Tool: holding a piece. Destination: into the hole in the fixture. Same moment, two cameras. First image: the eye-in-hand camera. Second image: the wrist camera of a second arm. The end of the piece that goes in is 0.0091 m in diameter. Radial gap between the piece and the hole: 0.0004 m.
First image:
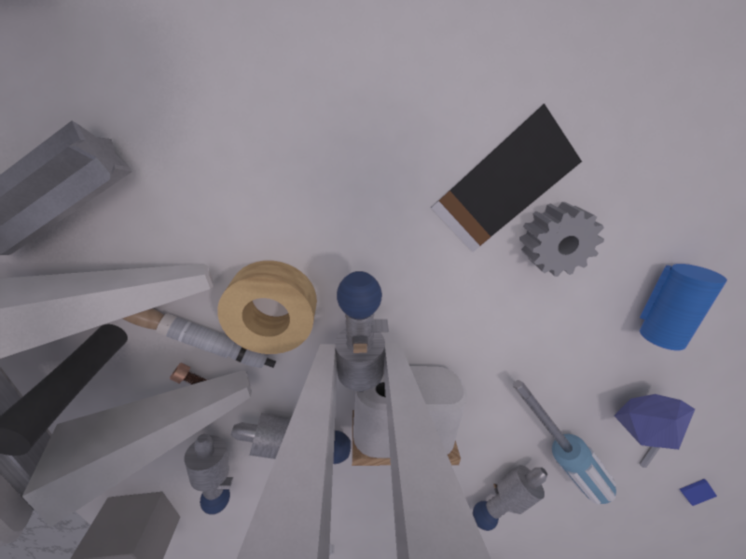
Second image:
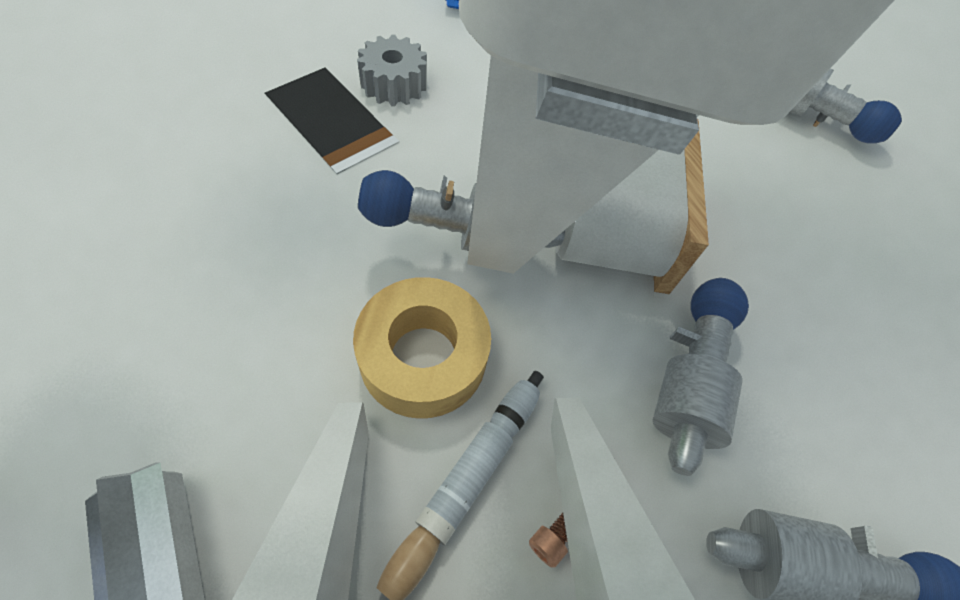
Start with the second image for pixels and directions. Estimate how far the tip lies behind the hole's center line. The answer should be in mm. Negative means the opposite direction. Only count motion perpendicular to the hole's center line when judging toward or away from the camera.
-7.2
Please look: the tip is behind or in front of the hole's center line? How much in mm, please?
In front, 7.2 mm
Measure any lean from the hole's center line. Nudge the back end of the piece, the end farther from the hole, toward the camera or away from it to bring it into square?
Away from it
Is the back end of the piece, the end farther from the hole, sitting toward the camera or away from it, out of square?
Toward the camera
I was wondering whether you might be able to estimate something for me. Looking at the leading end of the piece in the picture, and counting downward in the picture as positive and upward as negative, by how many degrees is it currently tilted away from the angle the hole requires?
+2°
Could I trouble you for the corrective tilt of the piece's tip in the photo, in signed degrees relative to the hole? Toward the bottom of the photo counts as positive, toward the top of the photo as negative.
-2°
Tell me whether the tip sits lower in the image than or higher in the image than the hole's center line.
Lower
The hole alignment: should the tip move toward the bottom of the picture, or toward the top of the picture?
Up
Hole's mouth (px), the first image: [385, 389]
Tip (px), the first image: [360, 387]
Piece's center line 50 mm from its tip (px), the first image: [359, 310]
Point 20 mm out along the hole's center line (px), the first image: [389, 358]
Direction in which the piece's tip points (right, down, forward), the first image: [-0.01, 0.80, 0.60]
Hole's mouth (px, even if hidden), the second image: [566, 208]
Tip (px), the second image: [562, 236]
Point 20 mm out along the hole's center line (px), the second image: [508, 197]
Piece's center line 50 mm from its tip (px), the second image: [411, 204]
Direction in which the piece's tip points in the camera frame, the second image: [0.97, 0.19, 0.15]
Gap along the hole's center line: 0.6 mm
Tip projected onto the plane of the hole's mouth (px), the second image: [563, 237]
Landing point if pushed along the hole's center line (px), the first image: [360, 388]
